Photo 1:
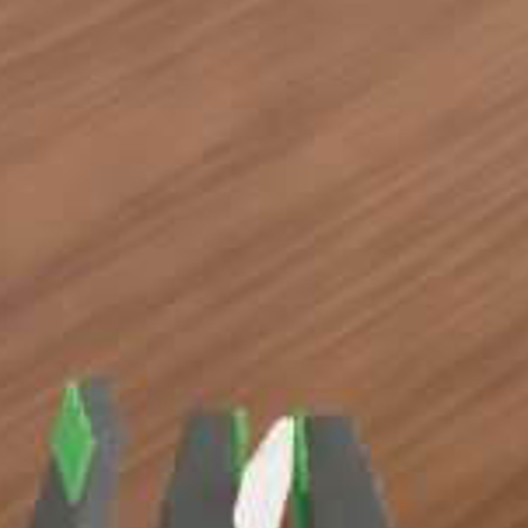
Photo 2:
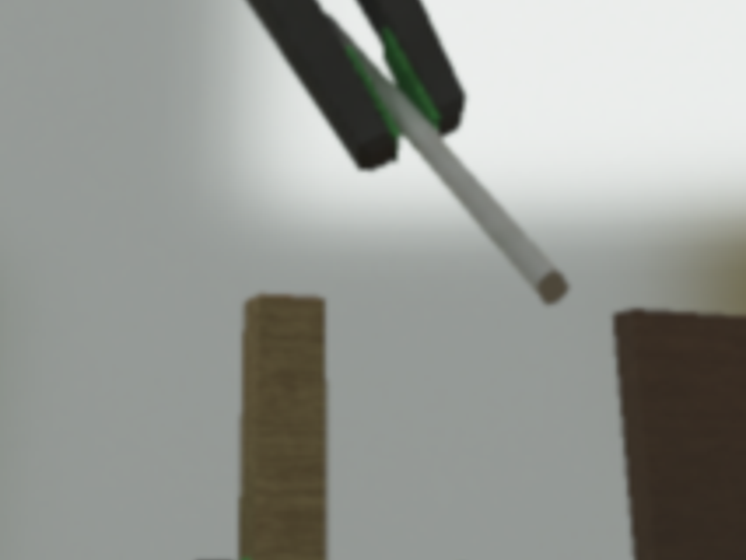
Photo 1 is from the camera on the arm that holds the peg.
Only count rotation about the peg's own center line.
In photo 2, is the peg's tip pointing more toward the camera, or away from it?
toward

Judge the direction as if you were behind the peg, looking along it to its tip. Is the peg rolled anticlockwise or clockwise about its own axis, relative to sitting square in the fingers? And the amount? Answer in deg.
14° clockwise

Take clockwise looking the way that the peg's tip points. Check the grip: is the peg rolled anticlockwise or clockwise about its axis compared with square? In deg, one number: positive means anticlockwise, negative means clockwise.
-14

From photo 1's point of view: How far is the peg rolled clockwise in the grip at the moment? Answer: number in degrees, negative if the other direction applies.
14
